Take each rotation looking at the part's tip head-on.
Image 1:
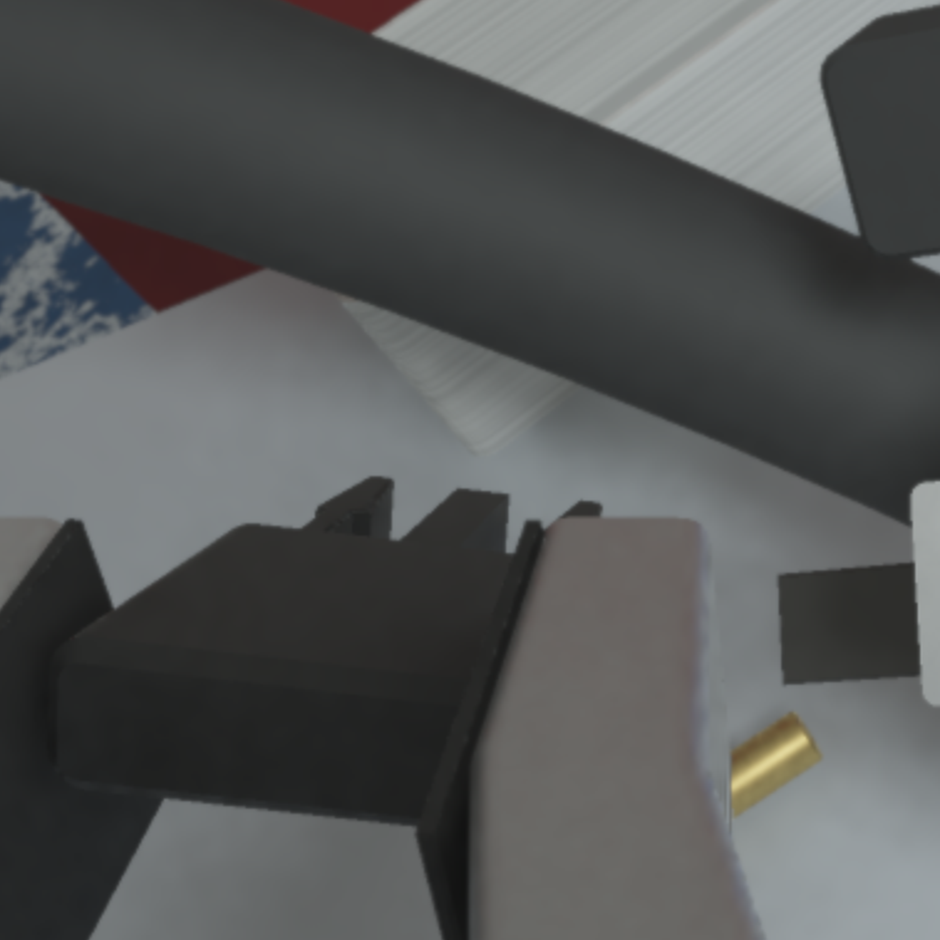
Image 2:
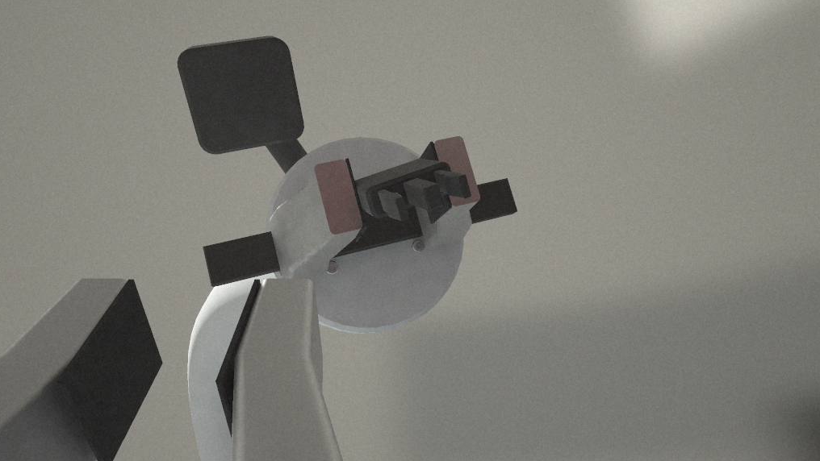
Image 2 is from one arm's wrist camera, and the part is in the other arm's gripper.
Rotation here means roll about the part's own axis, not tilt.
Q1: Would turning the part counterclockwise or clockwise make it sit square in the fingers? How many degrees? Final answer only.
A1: clockwise, 7°
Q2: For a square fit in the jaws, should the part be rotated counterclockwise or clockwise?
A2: clockwise
